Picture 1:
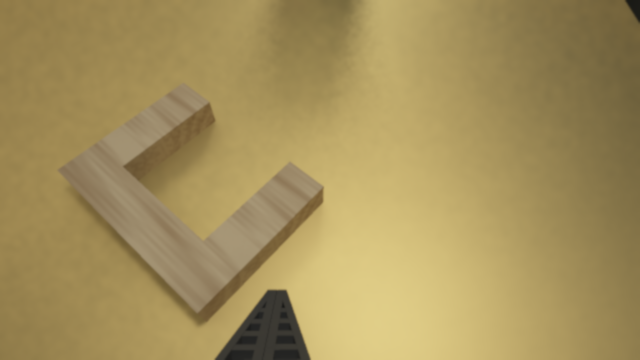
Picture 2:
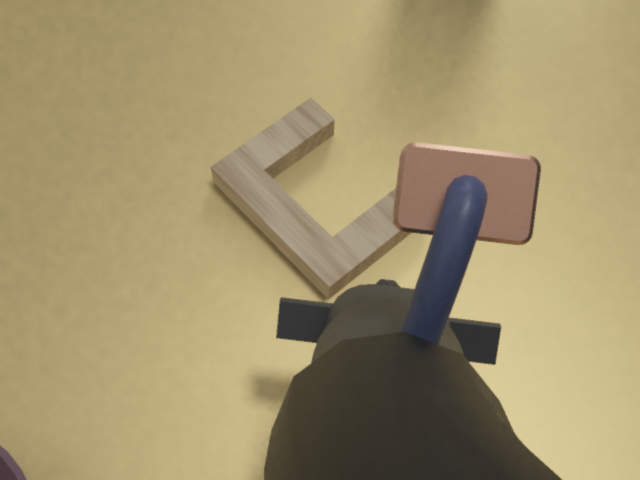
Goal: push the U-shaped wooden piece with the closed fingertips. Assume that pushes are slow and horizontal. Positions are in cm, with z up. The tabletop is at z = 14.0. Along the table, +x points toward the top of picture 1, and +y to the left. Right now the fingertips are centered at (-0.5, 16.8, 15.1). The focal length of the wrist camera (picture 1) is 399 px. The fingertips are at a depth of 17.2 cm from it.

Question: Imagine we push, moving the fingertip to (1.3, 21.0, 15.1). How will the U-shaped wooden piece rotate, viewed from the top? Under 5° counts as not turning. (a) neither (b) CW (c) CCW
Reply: b
